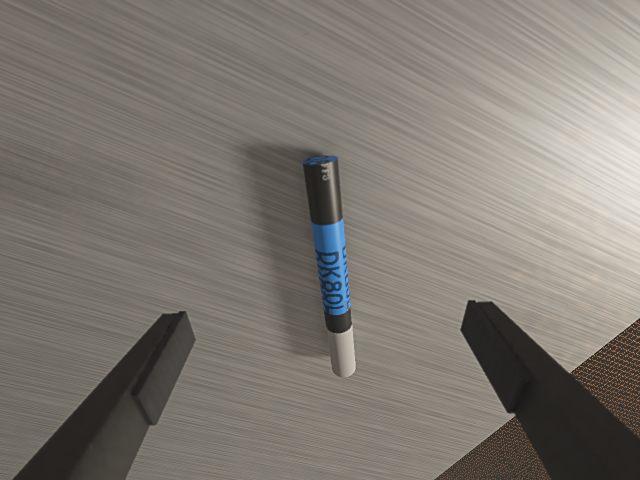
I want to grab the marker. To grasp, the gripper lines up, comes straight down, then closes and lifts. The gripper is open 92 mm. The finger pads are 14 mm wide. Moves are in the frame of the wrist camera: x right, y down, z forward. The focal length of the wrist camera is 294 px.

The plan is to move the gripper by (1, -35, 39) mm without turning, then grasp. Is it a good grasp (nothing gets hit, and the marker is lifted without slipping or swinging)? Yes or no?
No
